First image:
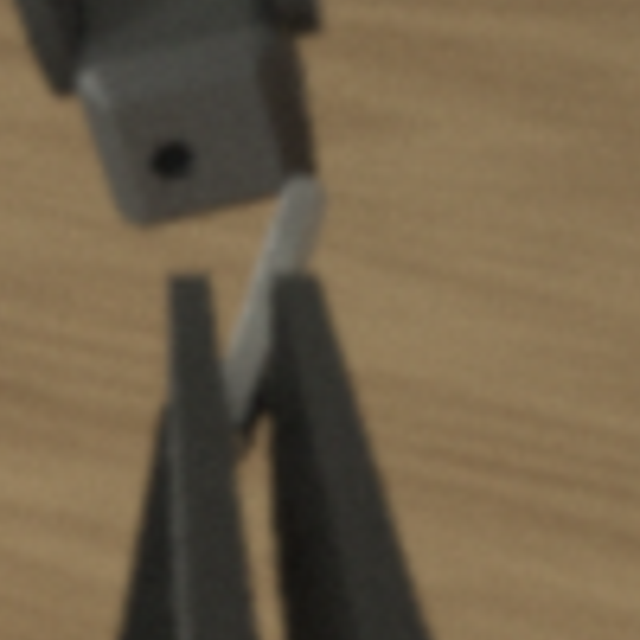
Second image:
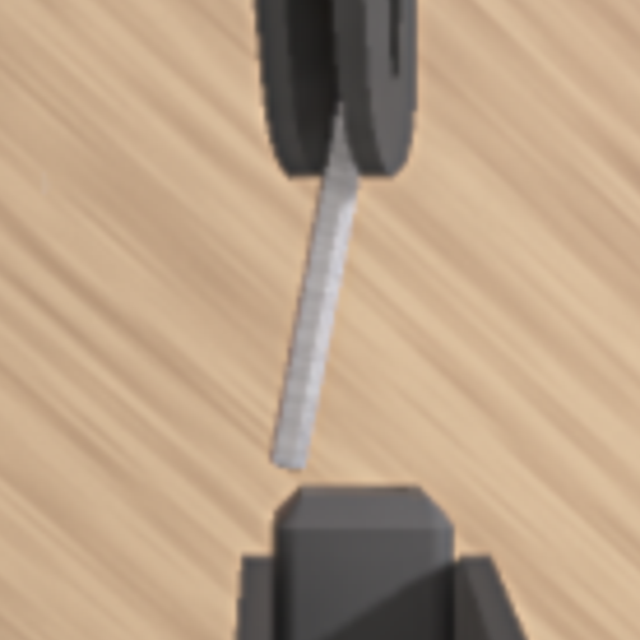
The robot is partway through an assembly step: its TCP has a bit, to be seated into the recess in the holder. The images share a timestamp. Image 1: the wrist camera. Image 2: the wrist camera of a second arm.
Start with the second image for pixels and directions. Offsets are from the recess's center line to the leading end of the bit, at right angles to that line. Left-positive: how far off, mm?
8.6 mm
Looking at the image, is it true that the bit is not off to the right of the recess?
Yes
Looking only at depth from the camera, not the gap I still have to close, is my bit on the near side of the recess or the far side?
It's on the far side.
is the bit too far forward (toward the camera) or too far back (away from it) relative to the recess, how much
too far back, 4.1 mm
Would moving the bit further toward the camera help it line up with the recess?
Yes
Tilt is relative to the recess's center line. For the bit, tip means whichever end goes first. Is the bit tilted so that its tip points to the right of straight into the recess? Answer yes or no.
no
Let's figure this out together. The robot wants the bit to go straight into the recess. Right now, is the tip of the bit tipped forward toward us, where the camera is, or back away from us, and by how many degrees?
Back away from us, 9 degrees.
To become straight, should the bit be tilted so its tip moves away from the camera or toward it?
It should be tilted so its tip moves toward the camera.
